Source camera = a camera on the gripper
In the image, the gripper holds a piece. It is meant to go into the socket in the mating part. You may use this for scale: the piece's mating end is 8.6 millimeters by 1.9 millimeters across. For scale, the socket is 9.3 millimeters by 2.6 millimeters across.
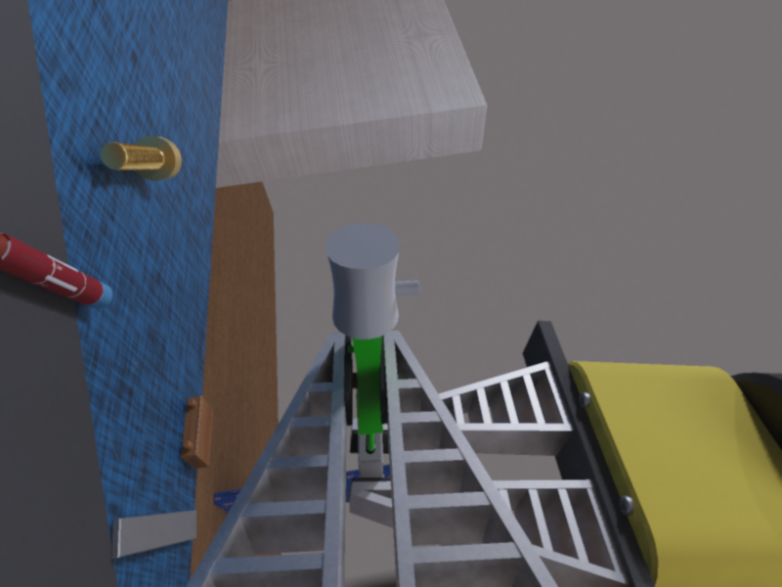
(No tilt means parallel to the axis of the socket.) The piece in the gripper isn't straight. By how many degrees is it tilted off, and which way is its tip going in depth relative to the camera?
4°, tip toward the camera

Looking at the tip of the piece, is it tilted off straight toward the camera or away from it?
Toward

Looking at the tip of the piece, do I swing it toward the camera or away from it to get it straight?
Away

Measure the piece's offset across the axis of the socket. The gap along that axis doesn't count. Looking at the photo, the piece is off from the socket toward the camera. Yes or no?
Yes

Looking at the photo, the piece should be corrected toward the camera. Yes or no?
No

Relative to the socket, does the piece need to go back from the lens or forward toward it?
Back from the lens, 2.9 mm.
